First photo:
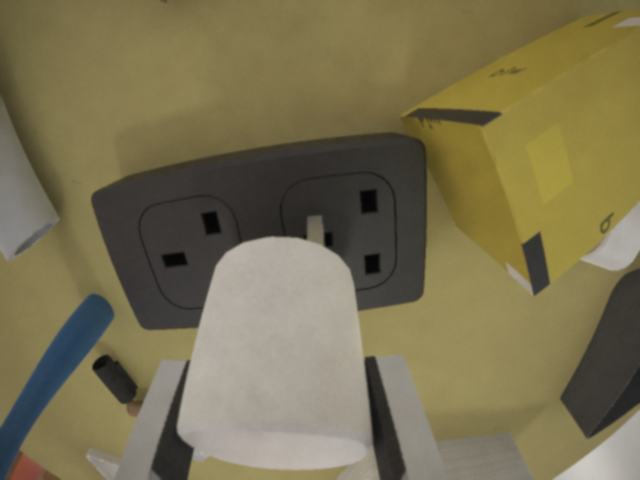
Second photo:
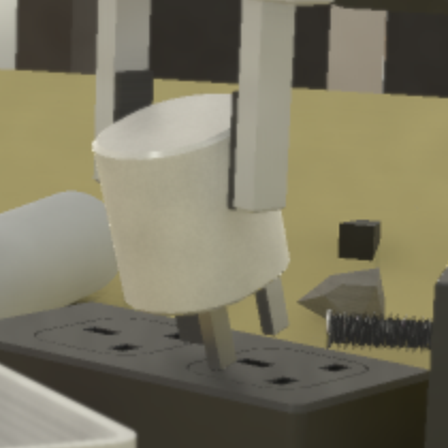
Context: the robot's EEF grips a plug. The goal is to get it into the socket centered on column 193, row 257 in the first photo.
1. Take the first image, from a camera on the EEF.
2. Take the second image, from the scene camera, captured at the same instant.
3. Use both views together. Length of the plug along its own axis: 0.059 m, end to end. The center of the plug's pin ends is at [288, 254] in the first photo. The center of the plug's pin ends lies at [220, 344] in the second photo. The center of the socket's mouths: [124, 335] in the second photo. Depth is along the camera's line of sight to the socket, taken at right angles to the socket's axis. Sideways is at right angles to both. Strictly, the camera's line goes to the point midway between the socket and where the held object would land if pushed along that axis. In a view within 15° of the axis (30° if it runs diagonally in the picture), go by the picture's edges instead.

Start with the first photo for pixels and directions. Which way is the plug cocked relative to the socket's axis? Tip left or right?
Left

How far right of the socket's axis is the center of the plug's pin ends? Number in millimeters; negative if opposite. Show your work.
Tip at [288, 254], socket at [193, 257]
Gap along the axis ≈ 3.4 mm
Pushed straight in, it lands at [289, 250]
Its miss has a component of 86.9 px right
Scale that way ≈ 3.04 px/mm
Offset = 86.9 / 3.04 = 28.6 mm
Answer: 28.6

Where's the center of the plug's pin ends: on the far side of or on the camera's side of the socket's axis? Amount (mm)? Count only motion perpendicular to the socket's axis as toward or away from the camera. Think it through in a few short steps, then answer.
The first photo: tip at [288, 254], socket at [193, 257]
The second photo: tip at [220, 344], socket at [124, 335]
Let g be the gap along the axis, d the offset away from the first photo's camera, and s the offset to the right in the first photo
s ≈ 28.6 mm
In the first photo it looks -17.1 mm out along the axis: 0.55 g + 0.81 d - 0.21 s = -17.1
In the second photo it looks -1.3 mm out along the axis: 0.98 g - 0.06 d - 0.2 s = -1.3
Solving: g = 3.5 mm, d = -16.1 mm
Answer: Camera's side, 16.1 mm

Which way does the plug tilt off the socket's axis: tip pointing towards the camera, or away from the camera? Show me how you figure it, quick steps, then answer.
Tip at [288, 254]
50 mm back along its center line: [280, 414]
If it were straight, that would be at [281, 380]
The difference has a component of 43.0 px away from the camera
At about 3.27 px/mm, that's 43.0 / 3.27 = 13.1 mm
Its tail end leans asin(13.1 / 50) = 15° that way, so its tip points towards the camera
Answer: Towards
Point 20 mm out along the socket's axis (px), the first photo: [173, 289]
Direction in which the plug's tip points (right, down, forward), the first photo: [-0.03, -0.64, 0.77]
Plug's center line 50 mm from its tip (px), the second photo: [183, 158]
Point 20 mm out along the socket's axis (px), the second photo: [126, 259]
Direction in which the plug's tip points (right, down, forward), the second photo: [0.13, 0.90, 0.41]
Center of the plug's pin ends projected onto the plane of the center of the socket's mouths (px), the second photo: [219, 357]

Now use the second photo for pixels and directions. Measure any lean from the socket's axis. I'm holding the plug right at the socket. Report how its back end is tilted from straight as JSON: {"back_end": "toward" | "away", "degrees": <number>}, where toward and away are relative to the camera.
{"back_end": "toward", "degrees": 10}

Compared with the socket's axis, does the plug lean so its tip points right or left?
Right
